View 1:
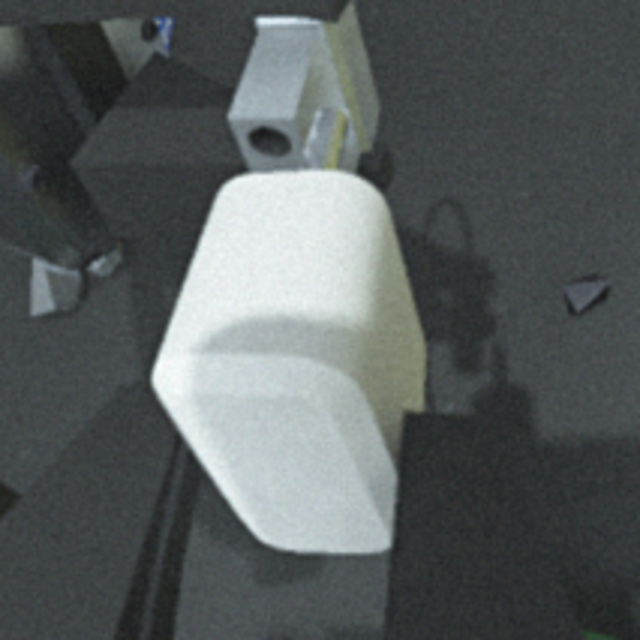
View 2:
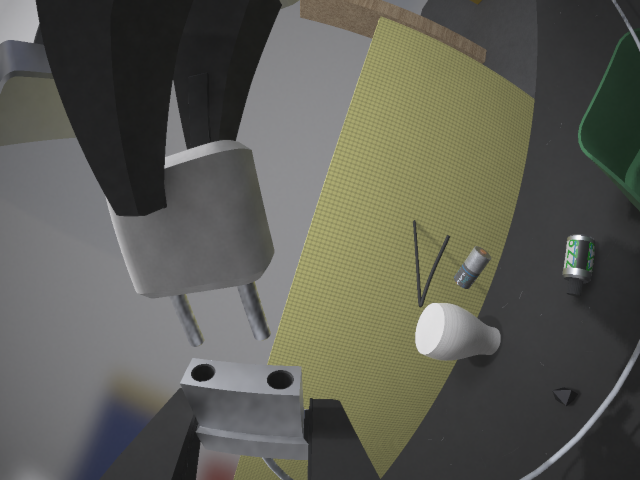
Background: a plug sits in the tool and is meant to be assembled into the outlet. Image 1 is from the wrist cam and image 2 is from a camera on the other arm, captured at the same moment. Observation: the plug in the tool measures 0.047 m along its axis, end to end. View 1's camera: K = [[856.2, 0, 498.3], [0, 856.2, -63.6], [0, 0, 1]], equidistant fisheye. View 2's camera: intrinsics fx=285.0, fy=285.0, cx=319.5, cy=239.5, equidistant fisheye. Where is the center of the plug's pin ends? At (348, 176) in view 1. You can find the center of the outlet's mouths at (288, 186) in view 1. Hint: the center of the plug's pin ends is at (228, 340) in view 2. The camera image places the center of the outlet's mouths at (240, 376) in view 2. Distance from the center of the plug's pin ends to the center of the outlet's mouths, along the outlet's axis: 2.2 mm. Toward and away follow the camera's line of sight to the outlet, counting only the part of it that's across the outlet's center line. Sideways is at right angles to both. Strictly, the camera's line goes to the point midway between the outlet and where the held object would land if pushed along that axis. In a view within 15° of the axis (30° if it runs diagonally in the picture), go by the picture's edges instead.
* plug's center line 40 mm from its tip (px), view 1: (299, 429)
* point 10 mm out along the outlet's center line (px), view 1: (273, 244)
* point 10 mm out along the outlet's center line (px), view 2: (232, 345)
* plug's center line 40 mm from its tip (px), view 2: (179, 187)
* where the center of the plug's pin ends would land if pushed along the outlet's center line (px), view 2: (230, 346)
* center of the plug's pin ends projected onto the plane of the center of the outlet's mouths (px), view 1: (350, 164)

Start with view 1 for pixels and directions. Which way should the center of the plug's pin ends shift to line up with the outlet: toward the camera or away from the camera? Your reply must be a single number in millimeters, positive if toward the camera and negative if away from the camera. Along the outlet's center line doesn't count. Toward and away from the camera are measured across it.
-9

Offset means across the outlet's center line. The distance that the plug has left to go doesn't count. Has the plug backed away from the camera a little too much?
No

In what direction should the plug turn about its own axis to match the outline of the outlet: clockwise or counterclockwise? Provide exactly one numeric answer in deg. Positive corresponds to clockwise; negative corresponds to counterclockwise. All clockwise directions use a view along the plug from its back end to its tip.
1.4

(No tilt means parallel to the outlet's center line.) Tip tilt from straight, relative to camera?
11.7° away from the camera.

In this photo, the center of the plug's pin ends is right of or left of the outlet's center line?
right

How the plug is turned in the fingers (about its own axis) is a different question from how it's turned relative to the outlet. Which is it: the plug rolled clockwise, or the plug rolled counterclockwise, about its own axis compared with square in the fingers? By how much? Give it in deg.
counterclockwise, 7.6°
